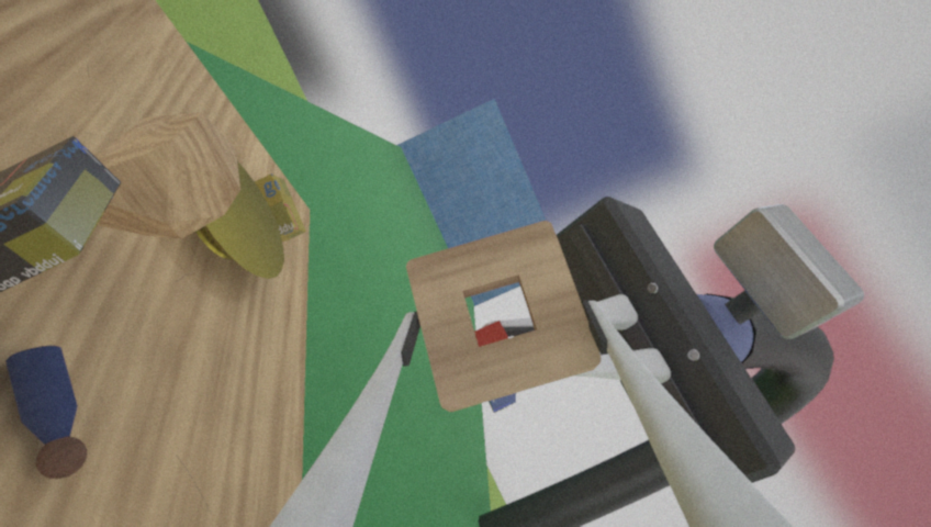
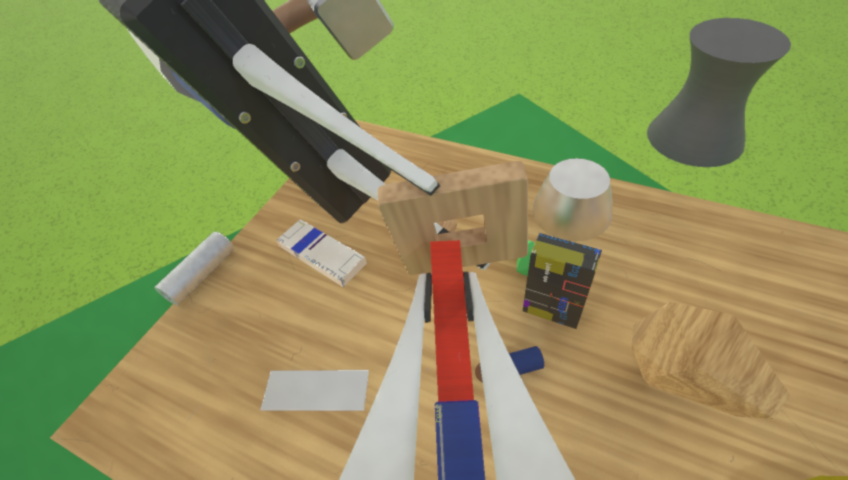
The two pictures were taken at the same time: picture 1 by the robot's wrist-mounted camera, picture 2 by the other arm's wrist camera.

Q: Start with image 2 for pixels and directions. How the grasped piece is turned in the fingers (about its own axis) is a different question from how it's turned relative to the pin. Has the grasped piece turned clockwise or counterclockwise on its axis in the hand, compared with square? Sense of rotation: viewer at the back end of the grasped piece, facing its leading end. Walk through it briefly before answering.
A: Across its leading end, its midline runs from [394, 244] to [528, 222]
Square in the fingers, that would run from [399, 252] to [526, 213]
So it's rolled about 13° counterclockwise
So: Counterclockwise

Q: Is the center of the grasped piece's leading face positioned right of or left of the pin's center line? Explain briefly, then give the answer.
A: Leading end at [460, 233], pin at [445, 248]
Gap along the axis ≈ 2.2 mm
Pushed straight on, it lands at [460, 239]
Its miss has a component of 16.3 px right
Scale that way ≈ 3.19 px/mm
Offset = 16.3 / 3.19 = 5.1 mm
So: Right

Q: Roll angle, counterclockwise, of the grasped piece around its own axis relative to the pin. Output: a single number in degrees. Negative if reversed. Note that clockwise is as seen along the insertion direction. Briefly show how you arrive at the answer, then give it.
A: Across its leading end, its midline runs from [394, 244] to [528, 222]
Matched to the pin, that would run from [392, 239] to [527, 228]
So it's rolled about 8° clockwise
So: -8

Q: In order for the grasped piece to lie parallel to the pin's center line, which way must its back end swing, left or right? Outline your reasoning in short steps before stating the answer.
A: Leading end at [460, 233]
10 mm back along its center line: [456, 208]
If it were straight, that would be at [457, 207]
The difference has a component of 1.3 px left
At about 3.11 px/mm, that's 1.3 / 3.11 = 0.4 mm
Its back end leans asin(0.4 / 10) = 2° that way, so its leading end points right
So: Right

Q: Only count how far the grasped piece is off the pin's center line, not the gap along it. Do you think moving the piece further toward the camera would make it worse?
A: Yes

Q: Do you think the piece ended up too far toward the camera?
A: Yes

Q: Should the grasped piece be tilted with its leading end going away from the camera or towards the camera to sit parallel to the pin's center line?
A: Away
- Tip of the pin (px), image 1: [491, 341]
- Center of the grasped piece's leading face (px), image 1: [499, 316]
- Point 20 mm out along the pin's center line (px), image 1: [488, 320]
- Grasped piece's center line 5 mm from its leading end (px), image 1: [499, 311]
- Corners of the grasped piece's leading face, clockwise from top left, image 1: [409, 269], [548, 228], [599, 368], [445, 413]
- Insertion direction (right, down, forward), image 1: [0.07, 0.37, 0.93]
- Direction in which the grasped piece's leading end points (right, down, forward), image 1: [0.09, 0.33, 0.94]
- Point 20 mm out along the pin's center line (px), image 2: [441, 198]
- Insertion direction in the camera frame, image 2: [0.04, 0.86, -0.51]
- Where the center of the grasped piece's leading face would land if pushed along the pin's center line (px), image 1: [500, 318]

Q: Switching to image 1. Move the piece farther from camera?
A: No

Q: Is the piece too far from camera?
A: Yes
